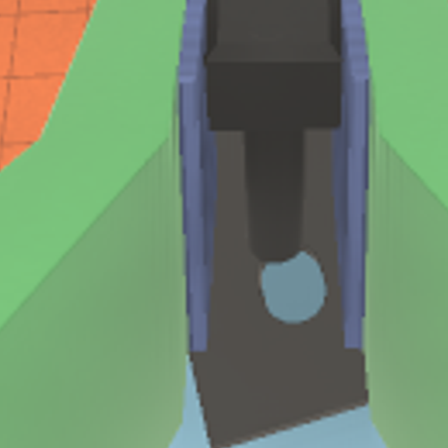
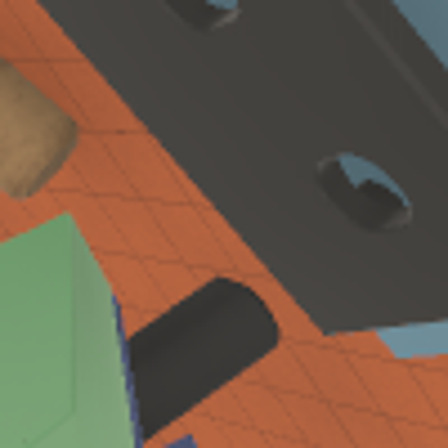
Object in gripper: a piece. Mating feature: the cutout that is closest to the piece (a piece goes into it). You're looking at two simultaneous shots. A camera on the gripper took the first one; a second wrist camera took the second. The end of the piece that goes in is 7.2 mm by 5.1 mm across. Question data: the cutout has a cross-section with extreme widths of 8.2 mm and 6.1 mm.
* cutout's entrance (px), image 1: [291, 281]
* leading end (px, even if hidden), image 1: [275, 232]
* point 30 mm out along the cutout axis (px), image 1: [246, 153]
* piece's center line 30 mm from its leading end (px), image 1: [273, 18]
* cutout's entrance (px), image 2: [361, 195]
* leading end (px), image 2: [251, 308]
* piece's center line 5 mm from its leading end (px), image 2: [189, 351]
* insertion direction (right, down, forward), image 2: [0.66, -0.69, 0.29]
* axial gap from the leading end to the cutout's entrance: 11 mm
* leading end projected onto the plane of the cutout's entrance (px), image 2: [353, 196]
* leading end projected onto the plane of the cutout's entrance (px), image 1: [289, 272]
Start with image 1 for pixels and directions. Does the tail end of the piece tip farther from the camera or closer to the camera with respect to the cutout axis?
farther
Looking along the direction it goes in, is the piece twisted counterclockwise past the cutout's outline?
No.
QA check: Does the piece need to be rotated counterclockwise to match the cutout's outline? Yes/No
Yes
